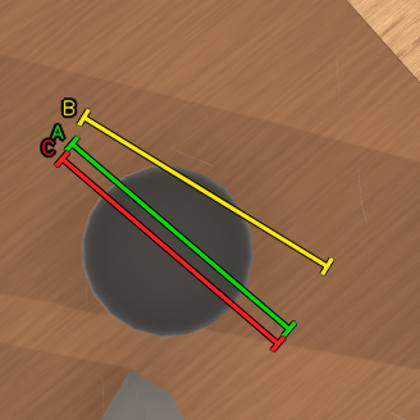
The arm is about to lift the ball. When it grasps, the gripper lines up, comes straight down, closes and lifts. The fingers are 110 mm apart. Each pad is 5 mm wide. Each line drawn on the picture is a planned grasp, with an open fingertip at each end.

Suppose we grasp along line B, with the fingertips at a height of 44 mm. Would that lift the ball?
No.
